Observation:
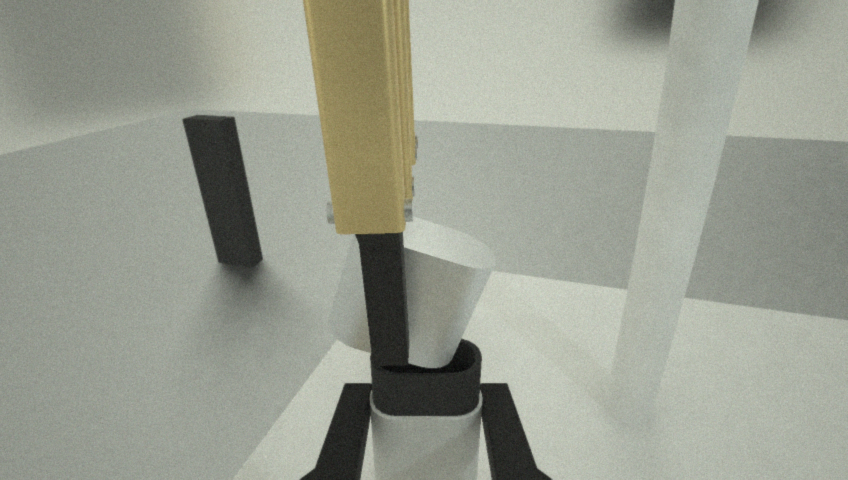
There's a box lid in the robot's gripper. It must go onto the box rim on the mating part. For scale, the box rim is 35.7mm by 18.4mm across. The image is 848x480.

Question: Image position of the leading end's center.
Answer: (391, 334)

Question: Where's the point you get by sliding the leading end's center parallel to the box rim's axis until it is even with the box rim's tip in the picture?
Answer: (392, 359)

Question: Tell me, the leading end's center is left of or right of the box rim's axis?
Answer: Left

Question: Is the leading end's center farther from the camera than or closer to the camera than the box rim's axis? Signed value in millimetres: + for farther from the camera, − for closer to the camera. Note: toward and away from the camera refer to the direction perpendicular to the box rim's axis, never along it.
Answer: -1.6

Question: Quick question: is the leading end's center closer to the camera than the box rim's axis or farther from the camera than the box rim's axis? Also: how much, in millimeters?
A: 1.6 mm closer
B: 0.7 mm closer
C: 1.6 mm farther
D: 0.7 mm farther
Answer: A

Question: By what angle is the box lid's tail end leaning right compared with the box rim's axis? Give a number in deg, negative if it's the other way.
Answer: 19

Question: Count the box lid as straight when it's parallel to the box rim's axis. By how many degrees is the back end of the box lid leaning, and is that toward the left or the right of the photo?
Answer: 19°, toward the right.

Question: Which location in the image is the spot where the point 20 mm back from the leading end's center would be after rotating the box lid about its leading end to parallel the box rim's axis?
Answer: (389, 277)

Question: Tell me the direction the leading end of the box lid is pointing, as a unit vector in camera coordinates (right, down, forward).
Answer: [-0.32, 0.86, 0.39]

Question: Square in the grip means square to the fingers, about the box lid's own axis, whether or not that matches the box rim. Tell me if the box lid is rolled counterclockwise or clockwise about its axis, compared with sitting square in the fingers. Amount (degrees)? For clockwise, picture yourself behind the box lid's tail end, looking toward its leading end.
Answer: 0°

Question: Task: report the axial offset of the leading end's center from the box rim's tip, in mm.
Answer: 9.7

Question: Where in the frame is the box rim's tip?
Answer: (426, 355)

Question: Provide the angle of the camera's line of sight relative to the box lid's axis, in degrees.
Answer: 54

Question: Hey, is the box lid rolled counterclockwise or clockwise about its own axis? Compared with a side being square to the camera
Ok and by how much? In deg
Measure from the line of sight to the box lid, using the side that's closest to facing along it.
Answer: 9° counterclockwise
